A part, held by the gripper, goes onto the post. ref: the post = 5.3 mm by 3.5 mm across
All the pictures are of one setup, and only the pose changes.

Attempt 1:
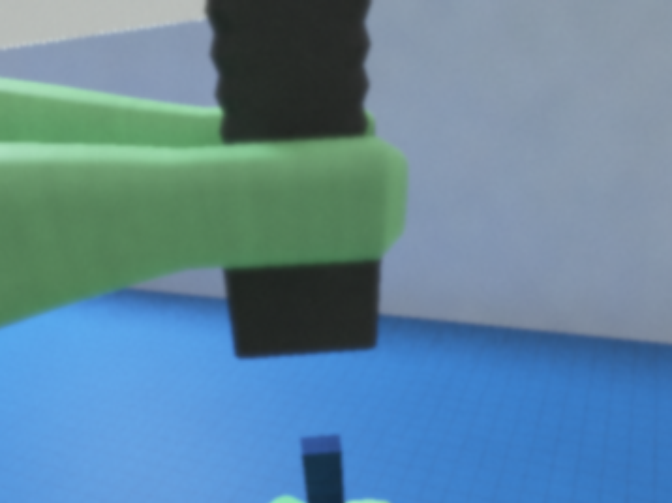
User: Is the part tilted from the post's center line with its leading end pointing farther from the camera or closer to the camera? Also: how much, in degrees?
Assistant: 0 degrees
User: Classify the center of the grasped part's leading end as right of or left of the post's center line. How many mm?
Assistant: Left, 1 mm
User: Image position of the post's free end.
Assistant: (320,443)
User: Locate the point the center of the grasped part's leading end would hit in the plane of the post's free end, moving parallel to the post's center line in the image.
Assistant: (312,433)
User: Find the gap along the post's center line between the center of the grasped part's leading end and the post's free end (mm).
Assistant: 16 mm

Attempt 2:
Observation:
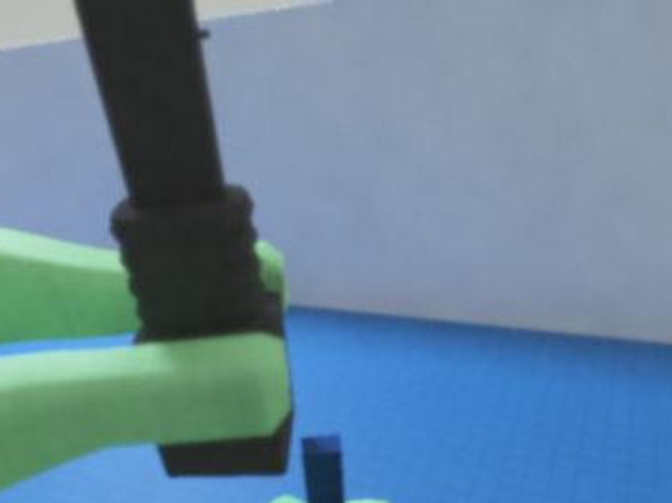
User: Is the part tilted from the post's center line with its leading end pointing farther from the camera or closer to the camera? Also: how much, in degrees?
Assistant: Farther, 3 degrees
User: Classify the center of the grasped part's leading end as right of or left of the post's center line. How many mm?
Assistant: Left, 11 mm
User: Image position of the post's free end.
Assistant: (320,443)
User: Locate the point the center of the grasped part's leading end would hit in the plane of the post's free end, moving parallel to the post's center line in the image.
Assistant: (234,446)
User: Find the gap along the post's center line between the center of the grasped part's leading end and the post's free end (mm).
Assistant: 1 mm

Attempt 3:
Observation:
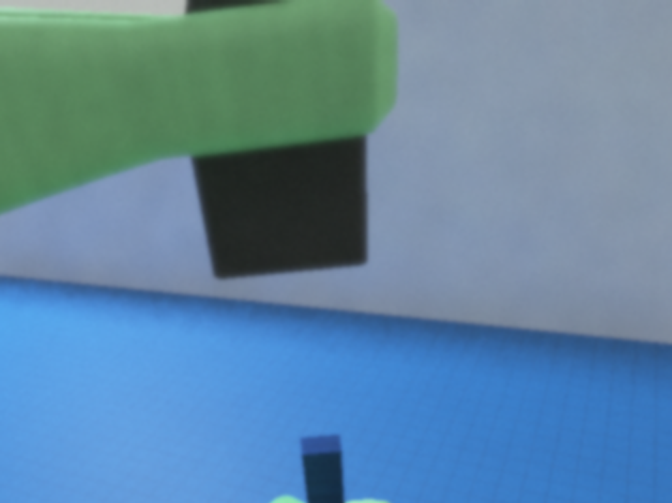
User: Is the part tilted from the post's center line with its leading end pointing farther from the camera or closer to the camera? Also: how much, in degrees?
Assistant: 0 degrees
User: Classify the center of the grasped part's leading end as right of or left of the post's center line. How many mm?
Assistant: Left, 1 mm
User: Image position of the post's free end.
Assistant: (320,443)
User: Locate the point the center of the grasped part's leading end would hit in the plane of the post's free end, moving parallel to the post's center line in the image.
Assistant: (308,428)
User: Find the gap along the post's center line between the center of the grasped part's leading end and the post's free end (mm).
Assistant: 24 mm

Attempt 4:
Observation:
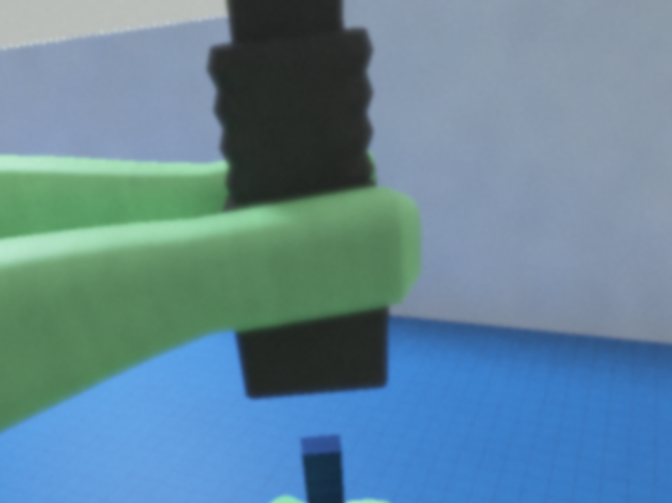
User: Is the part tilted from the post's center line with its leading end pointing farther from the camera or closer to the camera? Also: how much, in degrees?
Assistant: 0 degrees
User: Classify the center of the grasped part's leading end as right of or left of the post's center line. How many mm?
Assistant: 0 mm
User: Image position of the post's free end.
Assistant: (320,443)
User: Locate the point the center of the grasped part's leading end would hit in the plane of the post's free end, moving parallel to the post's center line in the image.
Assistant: (320,444)
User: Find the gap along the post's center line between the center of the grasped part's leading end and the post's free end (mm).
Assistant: 12 mm

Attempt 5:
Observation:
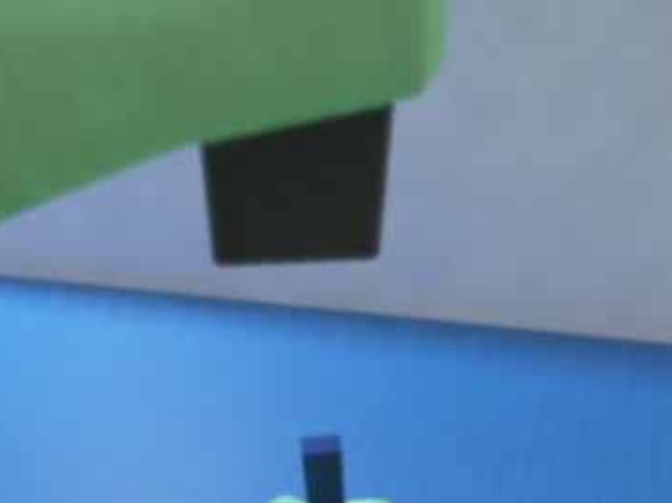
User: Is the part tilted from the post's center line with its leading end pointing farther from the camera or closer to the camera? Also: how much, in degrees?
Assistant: Farther, 4 degrees
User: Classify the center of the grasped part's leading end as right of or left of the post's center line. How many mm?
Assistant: Left, 1 mm
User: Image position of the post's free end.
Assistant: (320,443)
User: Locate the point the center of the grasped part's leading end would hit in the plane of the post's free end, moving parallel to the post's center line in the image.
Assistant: (312,442)
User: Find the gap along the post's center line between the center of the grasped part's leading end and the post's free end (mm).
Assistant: 27 mm

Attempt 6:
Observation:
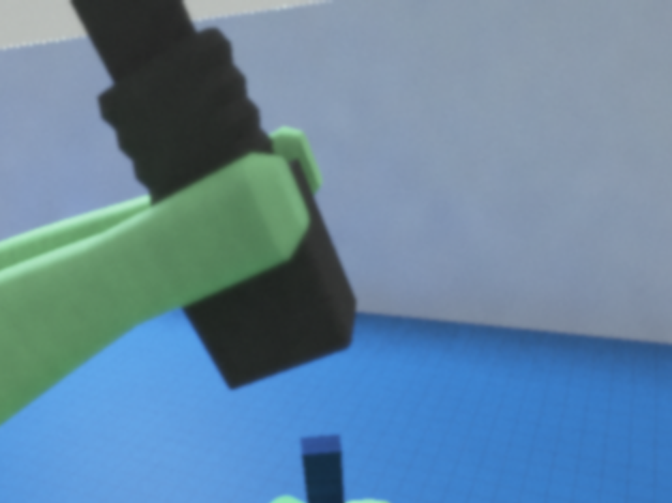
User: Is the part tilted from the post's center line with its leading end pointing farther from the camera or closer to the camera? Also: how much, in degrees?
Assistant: Closer, 7 degrees
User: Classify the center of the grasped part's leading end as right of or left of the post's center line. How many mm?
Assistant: Left, 2 mm
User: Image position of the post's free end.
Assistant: (320,443)
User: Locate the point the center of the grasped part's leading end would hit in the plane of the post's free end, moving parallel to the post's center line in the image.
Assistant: (304,430)
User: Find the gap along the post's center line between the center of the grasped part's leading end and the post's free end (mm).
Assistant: 13 mm

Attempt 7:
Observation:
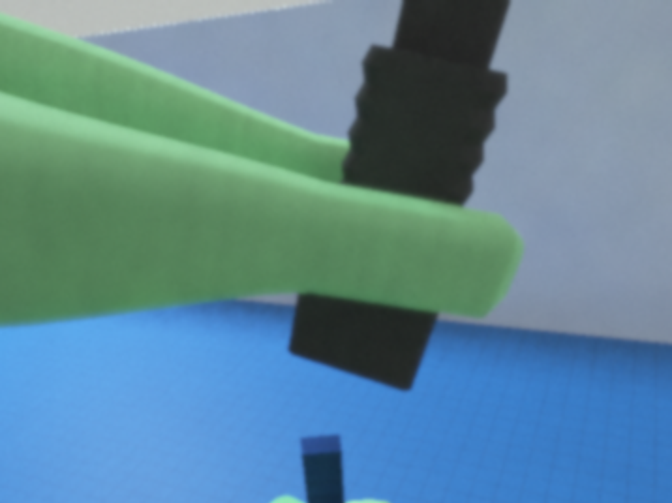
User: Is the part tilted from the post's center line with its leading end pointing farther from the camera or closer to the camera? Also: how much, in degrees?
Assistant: Closer, 2 degrees
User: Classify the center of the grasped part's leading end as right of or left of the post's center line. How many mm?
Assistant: Right, 6 mm
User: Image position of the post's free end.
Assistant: (320,443)
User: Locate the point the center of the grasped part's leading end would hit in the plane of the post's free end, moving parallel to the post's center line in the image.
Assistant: (361,414)
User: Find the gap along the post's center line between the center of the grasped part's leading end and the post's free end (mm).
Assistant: 10 mm

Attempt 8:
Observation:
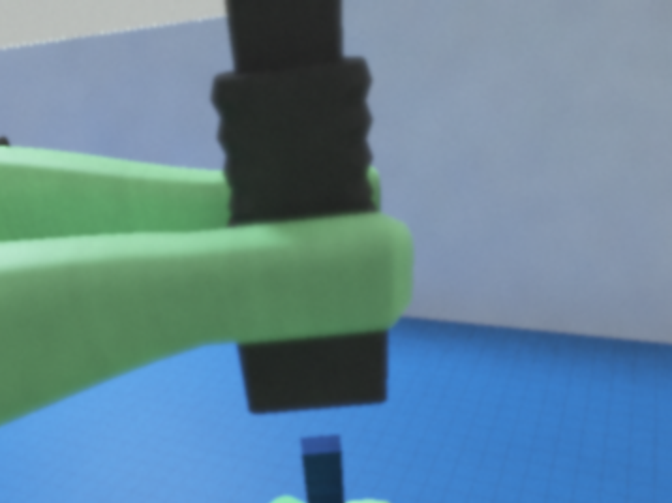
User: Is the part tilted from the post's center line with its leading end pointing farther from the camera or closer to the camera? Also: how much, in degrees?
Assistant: 0 degrees
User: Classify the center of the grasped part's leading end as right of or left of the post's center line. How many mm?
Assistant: 0 mm
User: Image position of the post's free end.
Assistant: (320,443)
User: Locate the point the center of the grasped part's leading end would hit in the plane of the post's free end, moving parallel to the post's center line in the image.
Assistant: (320,443)
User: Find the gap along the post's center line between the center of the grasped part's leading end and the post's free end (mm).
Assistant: 10 mm
